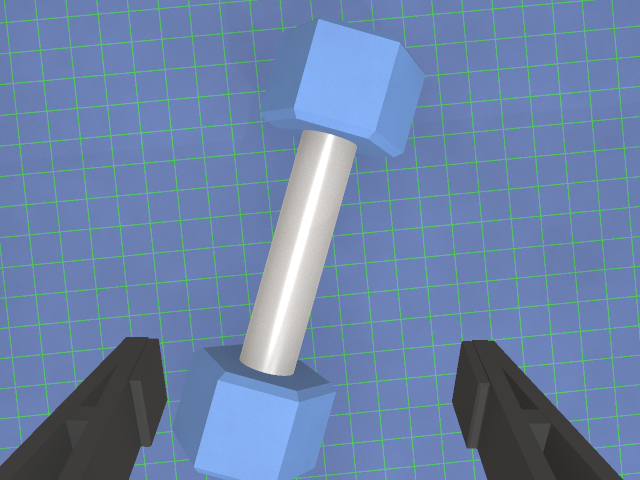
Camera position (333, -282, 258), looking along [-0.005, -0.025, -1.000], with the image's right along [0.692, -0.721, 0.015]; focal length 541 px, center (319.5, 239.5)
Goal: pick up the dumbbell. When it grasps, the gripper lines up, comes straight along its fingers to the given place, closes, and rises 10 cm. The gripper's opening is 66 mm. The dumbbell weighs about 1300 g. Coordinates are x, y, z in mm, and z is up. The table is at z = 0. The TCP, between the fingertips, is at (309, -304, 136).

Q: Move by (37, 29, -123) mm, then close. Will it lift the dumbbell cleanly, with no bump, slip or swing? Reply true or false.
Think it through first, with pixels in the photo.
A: Open fingertips: (247, 195) and (393, 197)
Their height above the table: 13 mm
Way in: clear.
The fingers overlap it by 33 mm from their tips.
Width at the pads: 27 mm
Once gripped, the pads press on it about 15° from head-on.
Weight: about 1300 g
Center of mass: (298, 252)
That's more twist than the pads can resist.
Answer: false

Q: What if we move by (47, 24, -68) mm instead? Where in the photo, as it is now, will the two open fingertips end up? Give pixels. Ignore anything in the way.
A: (261, 175) and (449, 177)

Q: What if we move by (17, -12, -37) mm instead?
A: (267, 324) and (491, 326)

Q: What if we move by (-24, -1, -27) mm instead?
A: (133, 410) and (373, 412)
